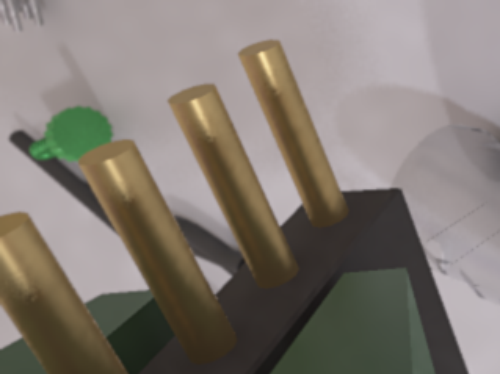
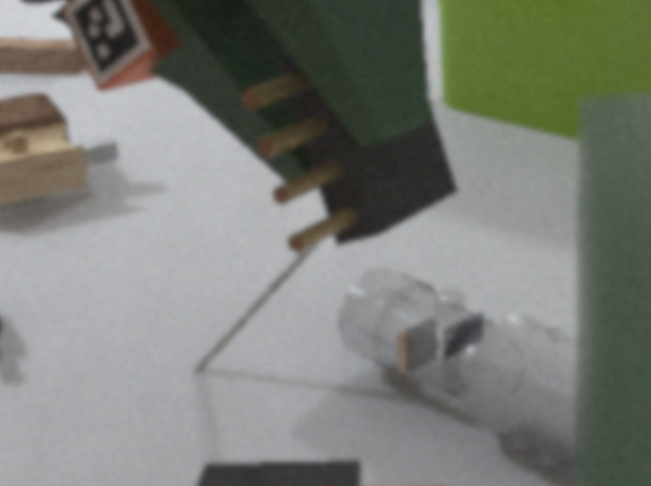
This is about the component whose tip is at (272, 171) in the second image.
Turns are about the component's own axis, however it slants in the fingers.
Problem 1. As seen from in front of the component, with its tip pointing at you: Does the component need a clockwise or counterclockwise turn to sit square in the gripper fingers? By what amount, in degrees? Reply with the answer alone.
Counterclockwise, 14 deg
